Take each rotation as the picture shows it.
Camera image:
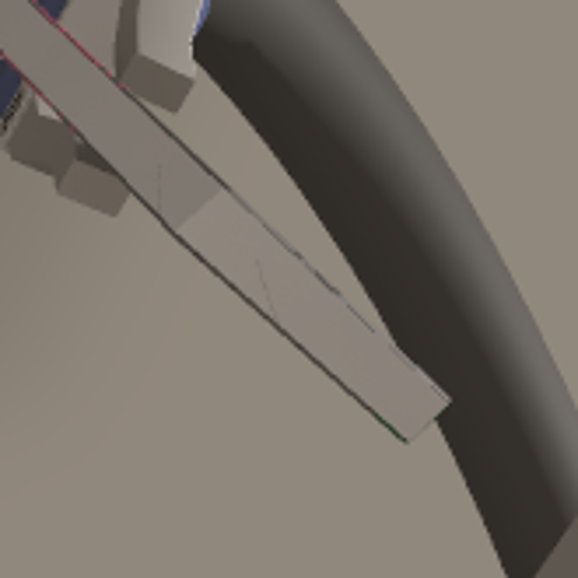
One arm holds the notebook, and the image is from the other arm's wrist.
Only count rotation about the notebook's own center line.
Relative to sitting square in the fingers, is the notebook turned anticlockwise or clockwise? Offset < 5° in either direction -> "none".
Clockwise
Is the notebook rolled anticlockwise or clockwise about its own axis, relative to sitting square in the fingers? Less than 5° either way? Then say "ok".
Clockwise
